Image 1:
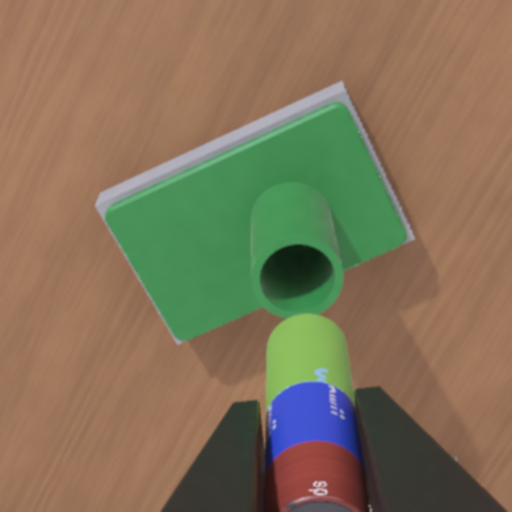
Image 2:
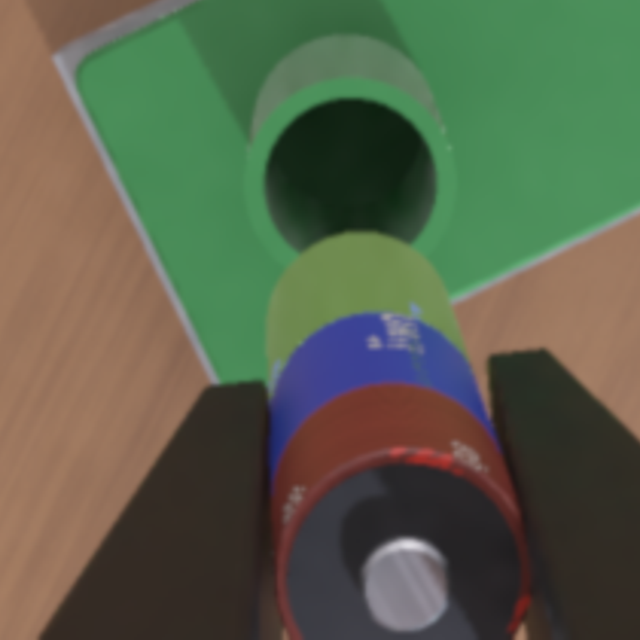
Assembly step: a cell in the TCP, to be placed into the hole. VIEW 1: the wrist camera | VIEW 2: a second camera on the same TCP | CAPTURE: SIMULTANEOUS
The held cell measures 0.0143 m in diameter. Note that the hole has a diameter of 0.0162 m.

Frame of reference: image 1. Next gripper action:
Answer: Move the cell 3.9 mm away from the camera. Then guide it straight in.
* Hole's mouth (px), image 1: [297, 278]
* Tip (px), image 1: [307, 348]
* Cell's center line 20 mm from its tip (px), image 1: [310, 412]
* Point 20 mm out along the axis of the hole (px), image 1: [302, 325]
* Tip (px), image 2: [359, 323]
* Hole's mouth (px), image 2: [350, 183]
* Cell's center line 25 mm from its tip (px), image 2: [378, 429]
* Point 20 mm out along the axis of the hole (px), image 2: [354, 229]
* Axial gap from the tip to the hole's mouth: 35.3 mm
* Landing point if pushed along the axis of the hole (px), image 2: [351, 226]
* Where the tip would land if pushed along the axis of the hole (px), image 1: [297, 261]
